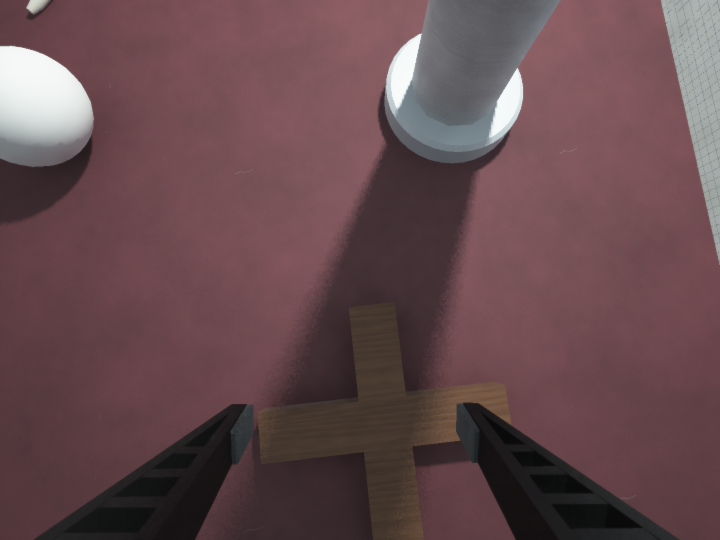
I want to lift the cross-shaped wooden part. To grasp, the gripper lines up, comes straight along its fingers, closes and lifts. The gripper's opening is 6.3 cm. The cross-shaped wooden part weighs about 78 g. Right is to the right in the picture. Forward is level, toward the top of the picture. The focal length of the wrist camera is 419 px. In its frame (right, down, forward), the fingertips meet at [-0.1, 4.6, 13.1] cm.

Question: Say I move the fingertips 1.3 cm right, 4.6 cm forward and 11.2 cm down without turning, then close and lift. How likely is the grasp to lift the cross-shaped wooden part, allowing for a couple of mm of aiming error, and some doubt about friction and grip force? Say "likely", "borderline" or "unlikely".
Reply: borderline

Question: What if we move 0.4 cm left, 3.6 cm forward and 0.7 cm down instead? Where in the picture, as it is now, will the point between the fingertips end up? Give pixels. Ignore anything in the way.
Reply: [342, 304]
